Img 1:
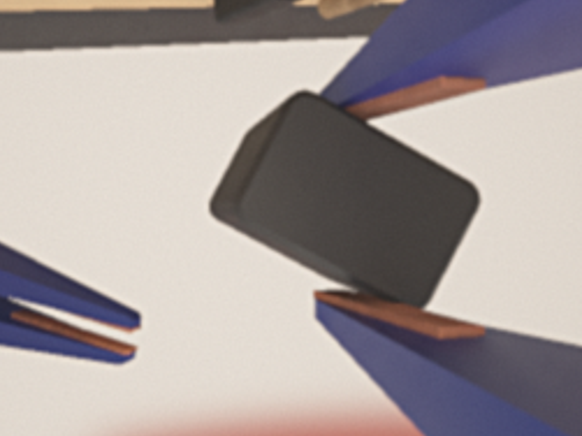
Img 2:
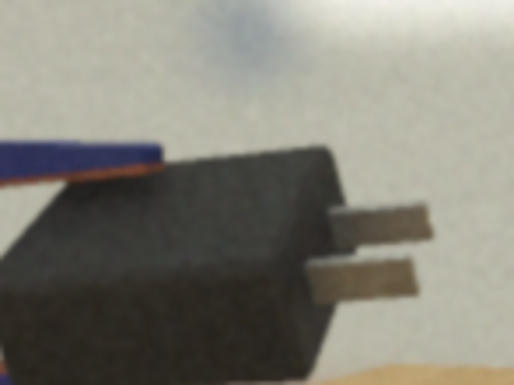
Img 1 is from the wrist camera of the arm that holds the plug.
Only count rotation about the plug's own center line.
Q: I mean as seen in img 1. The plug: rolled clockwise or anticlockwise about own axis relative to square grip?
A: clockwise
